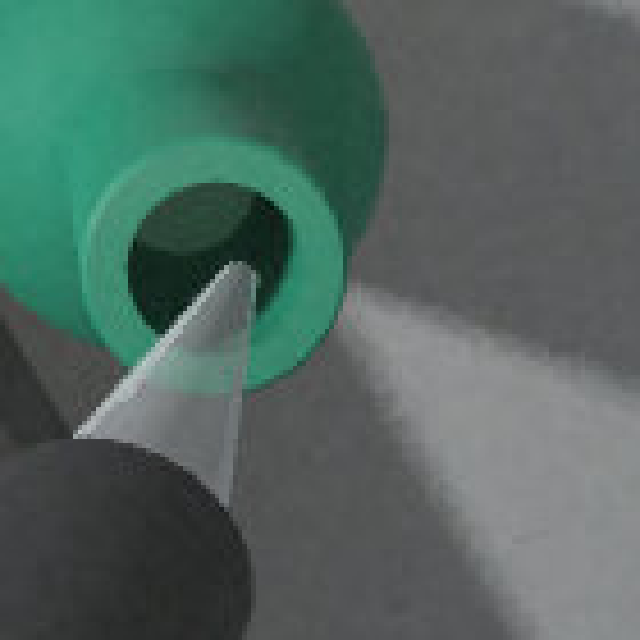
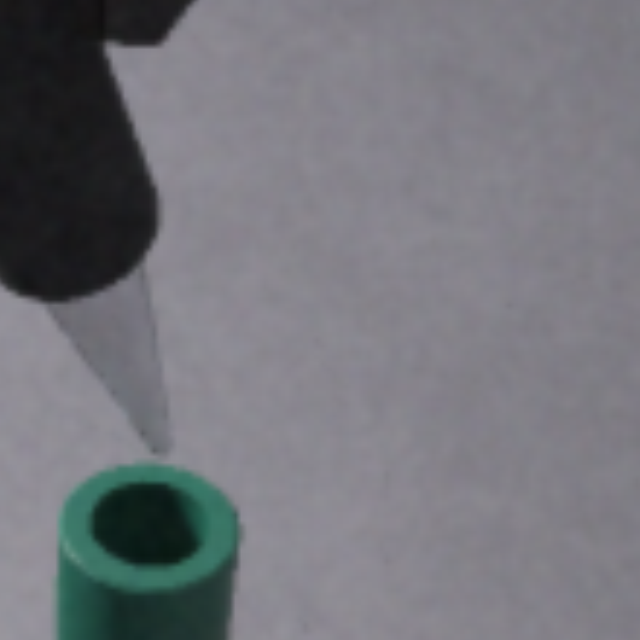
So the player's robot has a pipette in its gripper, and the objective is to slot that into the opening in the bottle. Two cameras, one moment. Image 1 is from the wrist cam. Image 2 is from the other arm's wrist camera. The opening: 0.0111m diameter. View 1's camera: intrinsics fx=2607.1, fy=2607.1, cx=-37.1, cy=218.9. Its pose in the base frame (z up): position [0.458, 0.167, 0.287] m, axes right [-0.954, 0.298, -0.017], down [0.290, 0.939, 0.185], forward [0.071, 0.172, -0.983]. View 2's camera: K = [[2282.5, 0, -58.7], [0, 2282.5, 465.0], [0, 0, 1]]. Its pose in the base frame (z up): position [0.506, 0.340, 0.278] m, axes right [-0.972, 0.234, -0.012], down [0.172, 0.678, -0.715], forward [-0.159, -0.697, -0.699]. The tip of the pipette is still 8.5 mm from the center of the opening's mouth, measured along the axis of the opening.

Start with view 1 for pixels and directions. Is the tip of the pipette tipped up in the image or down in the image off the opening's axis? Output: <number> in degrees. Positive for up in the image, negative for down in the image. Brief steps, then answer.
Tip at [239, 277]
30 mm back along its center line: [120, 536]
If it were straight, that would be at [294, 408]
The difference has a component of 140.7 px down in the image
At about 19.99 px/mm, that's 140.7 / 19.99 = 7.0 mm
Its back end leans asin(7.0 / 30) = 13° that way, so its tip points up in the image
So: +13

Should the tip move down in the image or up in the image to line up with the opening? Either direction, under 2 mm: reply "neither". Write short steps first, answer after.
Tip at [239, 277], opening at [215, 268]
Gap along the axis ≈ 8.5 mm
Pushed straight in, it lands at [228, 249]
Its miss has a component of 19.5 px up in the image
Scale that way ≈ 15.76 px/mm
Offset = 19.5 / 15.76 = 1.2 mm
So: neither

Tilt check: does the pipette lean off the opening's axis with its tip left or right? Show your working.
Tip at [239, 277]
30 mm back along its center line: [120, 536]
If it were straight, that would be at [294, 408]
The difference has a component of 168.6 px left
At about 20.75 px/mm, that's 168.6 / 20.75 = 8.1 mm
Its back end leans asin(8.1 / 30) = 16° that way, so its tip points right
So: Right
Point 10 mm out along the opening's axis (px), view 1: [228, 303]
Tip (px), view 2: [163, 447]
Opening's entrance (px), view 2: [149, 523]
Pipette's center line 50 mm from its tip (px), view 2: [10, 86]
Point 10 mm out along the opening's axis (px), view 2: [155, 445]
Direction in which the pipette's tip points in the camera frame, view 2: [0.30, 0.51, 0.80]
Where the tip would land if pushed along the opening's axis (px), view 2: [157, 514]

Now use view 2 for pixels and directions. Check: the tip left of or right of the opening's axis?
Right

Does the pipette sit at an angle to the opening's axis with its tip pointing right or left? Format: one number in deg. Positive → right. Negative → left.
+15

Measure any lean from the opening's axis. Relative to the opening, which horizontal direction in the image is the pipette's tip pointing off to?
Right
